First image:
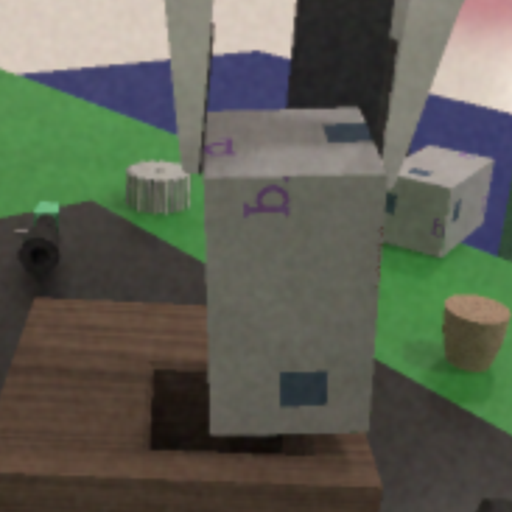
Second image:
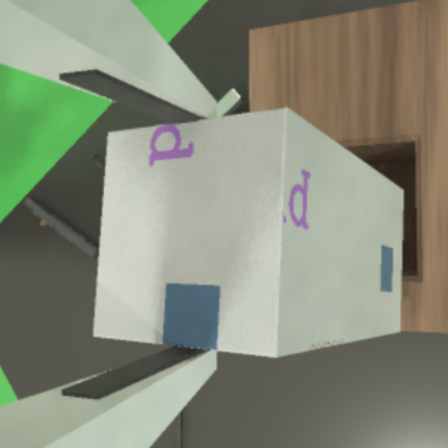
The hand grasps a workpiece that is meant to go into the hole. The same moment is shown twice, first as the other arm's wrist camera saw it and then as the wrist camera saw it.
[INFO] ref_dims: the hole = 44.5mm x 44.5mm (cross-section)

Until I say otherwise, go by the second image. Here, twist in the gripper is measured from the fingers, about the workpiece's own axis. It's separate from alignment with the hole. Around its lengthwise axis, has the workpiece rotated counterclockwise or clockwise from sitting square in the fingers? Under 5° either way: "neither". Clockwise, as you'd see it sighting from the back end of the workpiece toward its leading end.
neither
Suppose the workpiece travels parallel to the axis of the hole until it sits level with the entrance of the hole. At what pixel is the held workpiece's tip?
(343, 258)
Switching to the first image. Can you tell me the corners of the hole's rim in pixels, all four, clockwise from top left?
(153, 363), (290, 369), (308, 452), (148, 445)
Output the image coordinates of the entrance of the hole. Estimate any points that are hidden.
(225, 404)
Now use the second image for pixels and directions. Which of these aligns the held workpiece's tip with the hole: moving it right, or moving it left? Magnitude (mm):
Right, 2.0 mm
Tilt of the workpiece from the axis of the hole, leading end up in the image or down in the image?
Down
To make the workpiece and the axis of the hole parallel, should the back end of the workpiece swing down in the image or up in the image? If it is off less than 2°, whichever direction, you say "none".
Down
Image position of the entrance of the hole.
(348, 210)
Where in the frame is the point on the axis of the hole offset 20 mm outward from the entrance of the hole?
(333, 205)
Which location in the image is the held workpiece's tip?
(336, 259)
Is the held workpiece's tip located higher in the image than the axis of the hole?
No
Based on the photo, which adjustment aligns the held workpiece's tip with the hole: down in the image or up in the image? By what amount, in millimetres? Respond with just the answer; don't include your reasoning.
Up, 16.5 mm
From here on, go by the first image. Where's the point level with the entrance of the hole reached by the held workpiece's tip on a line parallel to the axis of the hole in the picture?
(280, 410)
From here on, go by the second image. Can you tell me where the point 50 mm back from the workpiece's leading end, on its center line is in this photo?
(258, 245)
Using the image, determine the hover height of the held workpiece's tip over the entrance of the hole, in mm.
8.9 mm
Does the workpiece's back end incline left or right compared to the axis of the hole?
Left
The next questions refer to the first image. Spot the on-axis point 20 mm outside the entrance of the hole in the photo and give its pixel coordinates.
(229, 345)
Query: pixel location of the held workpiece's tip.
(283, 385)
